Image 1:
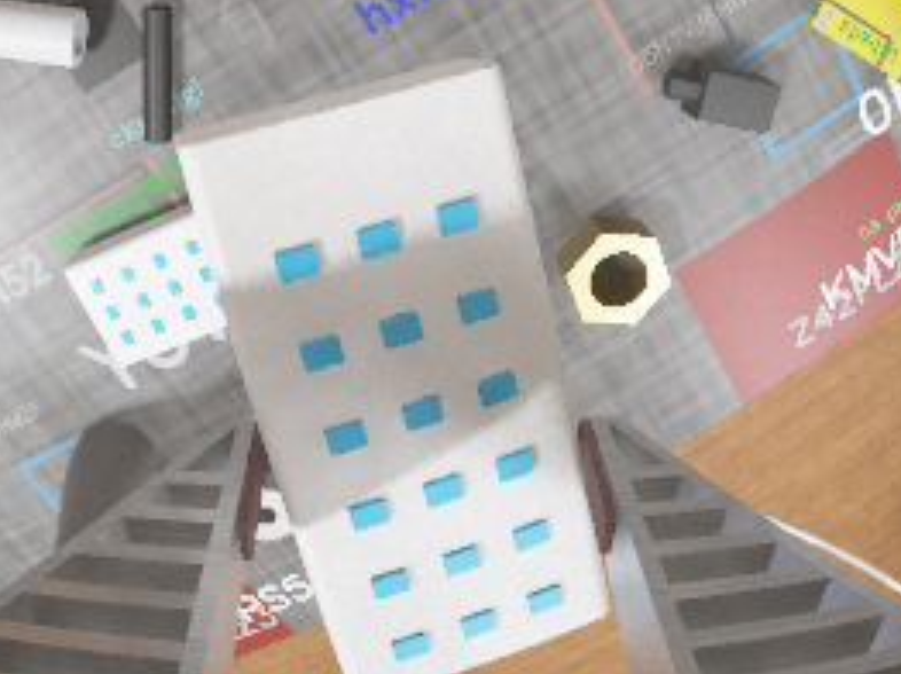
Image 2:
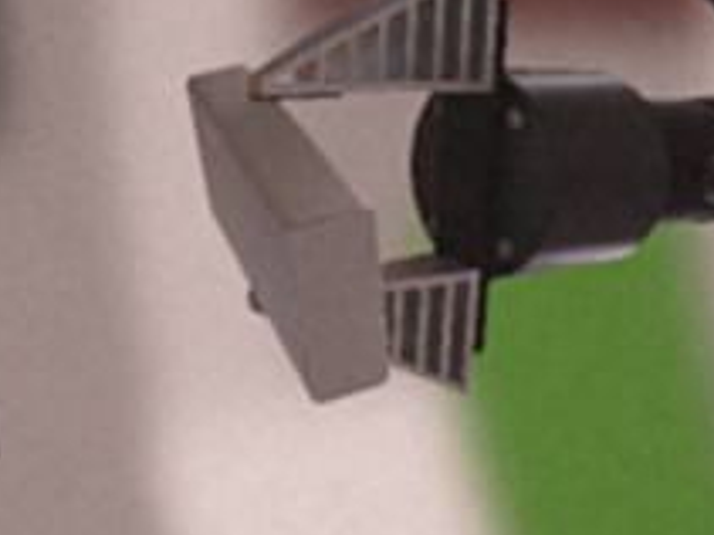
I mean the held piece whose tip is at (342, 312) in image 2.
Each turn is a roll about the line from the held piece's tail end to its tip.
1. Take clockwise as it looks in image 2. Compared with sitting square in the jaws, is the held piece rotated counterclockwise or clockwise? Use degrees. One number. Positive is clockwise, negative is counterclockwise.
-12.6
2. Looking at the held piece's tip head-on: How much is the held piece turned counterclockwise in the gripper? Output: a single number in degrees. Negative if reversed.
12.6
